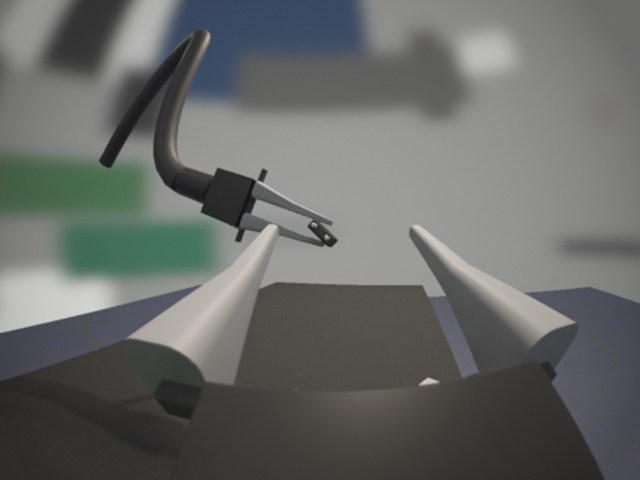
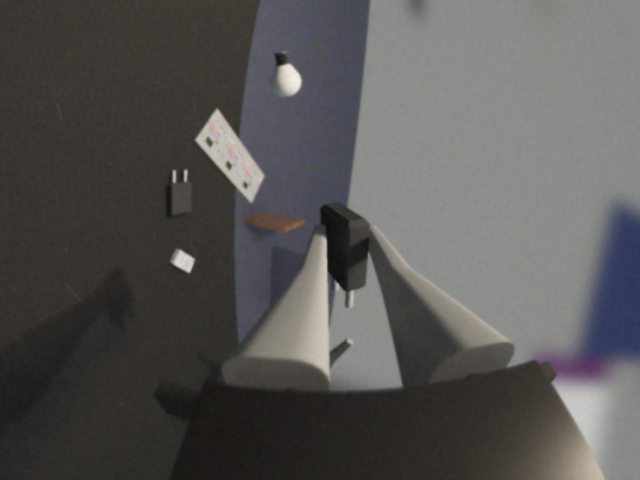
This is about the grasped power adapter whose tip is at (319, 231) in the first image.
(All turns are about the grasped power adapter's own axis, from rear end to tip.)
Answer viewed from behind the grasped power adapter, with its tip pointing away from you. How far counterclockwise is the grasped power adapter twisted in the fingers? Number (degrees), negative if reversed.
+23

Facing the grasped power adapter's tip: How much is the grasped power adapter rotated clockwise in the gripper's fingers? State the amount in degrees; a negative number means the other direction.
+23

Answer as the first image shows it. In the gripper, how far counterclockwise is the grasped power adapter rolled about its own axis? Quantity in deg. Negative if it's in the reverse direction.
-23
